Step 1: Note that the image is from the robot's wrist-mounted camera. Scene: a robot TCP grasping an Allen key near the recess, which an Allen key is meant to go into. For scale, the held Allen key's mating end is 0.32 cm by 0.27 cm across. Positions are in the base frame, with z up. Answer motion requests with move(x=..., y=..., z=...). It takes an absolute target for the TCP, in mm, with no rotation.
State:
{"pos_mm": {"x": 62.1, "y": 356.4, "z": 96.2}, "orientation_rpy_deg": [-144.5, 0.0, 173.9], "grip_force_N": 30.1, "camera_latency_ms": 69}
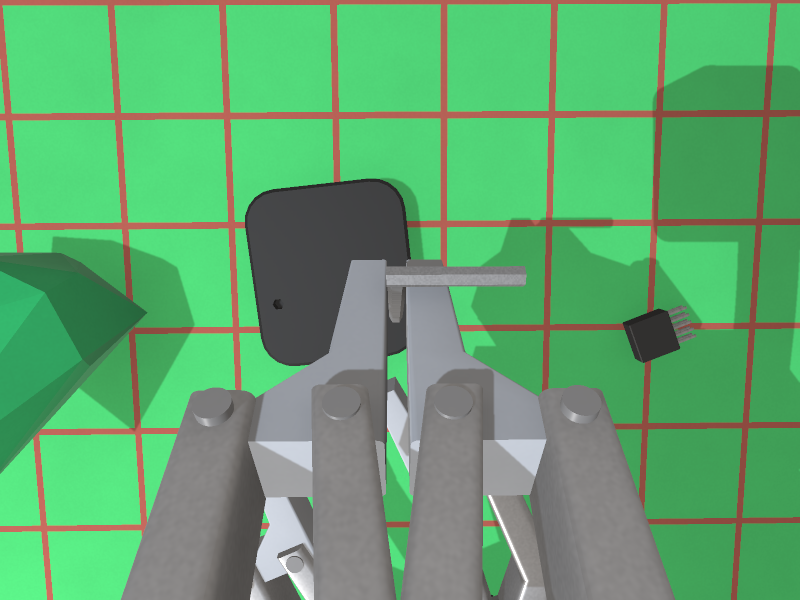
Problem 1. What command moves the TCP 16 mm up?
move(x=62.1, y=356.4, z=112.2)
